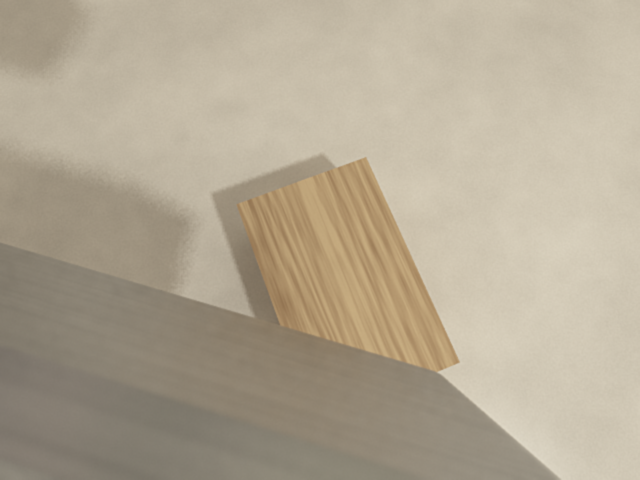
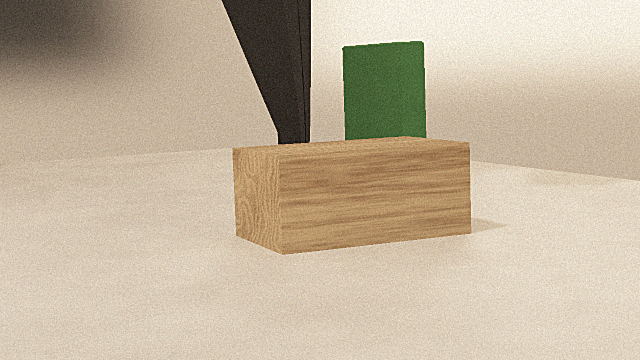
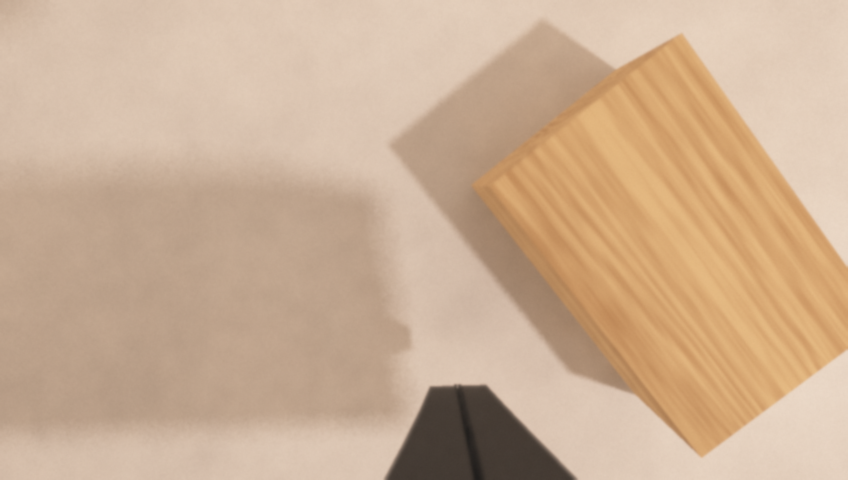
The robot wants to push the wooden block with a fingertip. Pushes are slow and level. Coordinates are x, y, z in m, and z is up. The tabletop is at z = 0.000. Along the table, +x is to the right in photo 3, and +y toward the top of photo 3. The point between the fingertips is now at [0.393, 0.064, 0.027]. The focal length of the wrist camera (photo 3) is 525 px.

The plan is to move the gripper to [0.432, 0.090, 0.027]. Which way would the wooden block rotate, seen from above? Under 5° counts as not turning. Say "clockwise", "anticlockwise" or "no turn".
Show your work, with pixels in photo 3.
The push goes from [457, 393] to [619, 286].
In photo 3, it goes mostly right.
The center of mass is at [654, 245]. Projected to the push's height, it's at [671, 249].
The push's line passes through the center of mass.
Pushing right, through the center of mass, slides it with almost no turn.
Answer: no turn

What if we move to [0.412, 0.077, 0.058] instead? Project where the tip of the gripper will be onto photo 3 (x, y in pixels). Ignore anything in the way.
[574, 391]

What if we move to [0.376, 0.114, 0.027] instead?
[383, 188]
